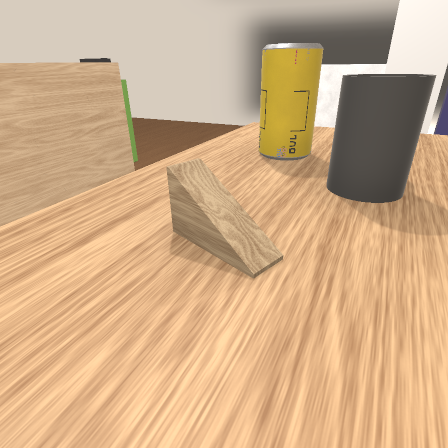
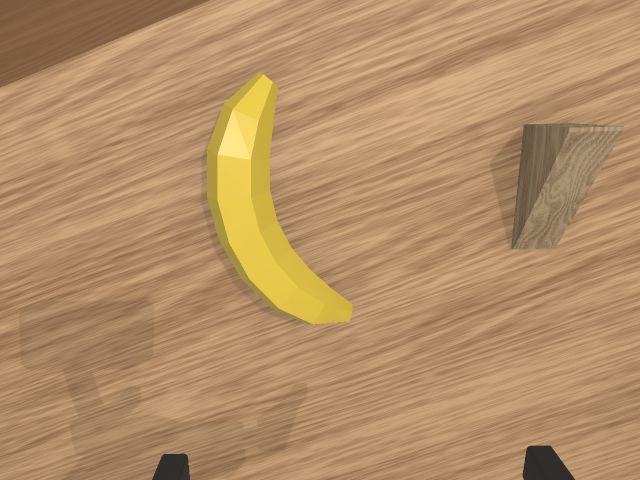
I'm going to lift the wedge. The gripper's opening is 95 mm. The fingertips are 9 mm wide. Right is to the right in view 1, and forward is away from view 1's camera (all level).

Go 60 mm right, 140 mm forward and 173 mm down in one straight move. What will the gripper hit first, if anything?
The table
